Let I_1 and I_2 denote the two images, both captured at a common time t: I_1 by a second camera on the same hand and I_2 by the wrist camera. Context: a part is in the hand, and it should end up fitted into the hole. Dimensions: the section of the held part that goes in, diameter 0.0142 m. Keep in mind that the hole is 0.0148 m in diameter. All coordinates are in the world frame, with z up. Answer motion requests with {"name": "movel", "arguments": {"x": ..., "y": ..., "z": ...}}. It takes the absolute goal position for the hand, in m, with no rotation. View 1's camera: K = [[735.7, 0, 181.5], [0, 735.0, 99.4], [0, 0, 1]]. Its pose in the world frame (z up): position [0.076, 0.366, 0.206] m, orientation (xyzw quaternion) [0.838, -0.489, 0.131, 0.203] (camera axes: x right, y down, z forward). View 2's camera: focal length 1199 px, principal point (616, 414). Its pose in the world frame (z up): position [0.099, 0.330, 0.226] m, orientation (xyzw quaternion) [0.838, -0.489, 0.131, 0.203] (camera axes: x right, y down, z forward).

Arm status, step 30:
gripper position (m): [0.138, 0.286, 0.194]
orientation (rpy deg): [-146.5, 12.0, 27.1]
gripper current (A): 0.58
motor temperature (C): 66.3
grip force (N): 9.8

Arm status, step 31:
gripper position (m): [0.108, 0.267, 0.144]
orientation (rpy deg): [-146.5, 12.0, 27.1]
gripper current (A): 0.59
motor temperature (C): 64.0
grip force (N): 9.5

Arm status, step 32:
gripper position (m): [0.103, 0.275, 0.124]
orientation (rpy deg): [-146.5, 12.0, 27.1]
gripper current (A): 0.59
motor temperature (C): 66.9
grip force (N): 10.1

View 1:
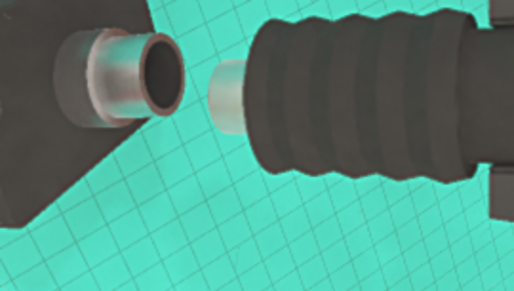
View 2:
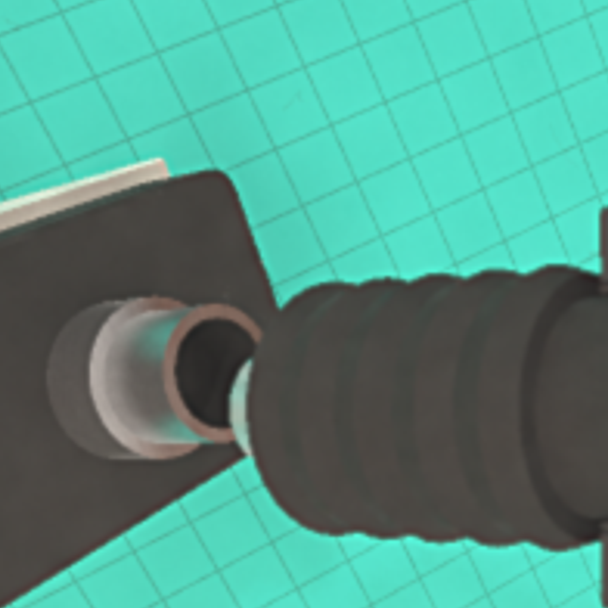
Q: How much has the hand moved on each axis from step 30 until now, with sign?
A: [-0.035, -0.011, -0.070]

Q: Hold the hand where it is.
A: {"name": "movel", "arguments": {"x": 0.103, "y": 0.275, "z": 0.124}}

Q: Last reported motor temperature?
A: 66.9 C
